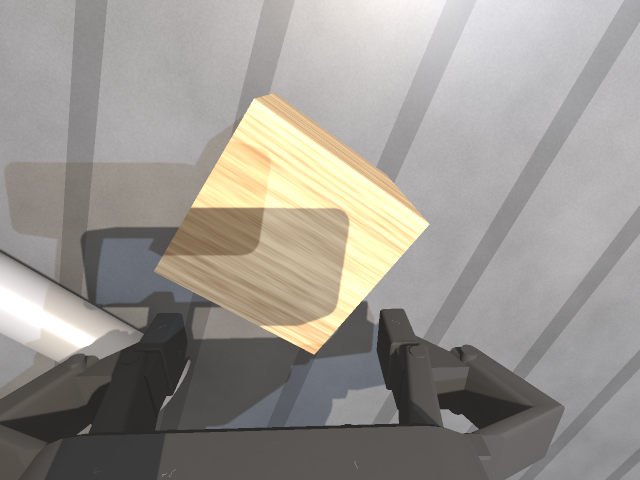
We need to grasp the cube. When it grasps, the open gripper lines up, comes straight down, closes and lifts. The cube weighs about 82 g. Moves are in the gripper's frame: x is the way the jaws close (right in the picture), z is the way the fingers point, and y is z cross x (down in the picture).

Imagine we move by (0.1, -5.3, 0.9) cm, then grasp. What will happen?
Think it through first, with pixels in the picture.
Open fingertips: (172, 183) and (388, 181)
Their height above the table: 2.4 cm
Way in: a finger hits the cube at (413, 212).
Answer: A finger hits the cube on the way in.
